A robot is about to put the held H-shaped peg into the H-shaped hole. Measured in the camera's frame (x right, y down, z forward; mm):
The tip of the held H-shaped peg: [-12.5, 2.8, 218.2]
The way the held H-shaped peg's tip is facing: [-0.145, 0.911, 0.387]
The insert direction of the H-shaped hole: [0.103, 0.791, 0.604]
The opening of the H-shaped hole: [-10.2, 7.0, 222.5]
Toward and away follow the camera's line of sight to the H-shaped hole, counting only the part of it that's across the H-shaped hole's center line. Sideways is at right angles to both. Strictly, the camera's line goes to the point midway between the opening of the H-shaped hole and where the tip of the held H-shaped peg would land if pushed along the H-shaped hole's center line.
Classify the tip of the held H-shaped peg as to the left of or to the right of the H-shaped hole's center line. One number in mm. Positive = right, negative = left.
-1.8
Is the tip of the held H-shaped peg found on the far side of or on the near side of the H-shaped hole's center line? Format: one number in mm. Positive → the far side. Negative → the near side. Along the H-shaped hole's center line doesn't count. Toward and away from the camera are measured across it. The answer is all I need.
-0.6
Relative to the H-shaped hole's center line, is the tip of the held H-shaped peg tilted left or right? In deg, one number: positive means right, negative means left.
-16
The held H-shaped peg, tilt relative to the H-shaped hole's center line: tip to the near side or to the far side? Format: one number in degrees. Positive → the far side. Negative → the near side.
-12
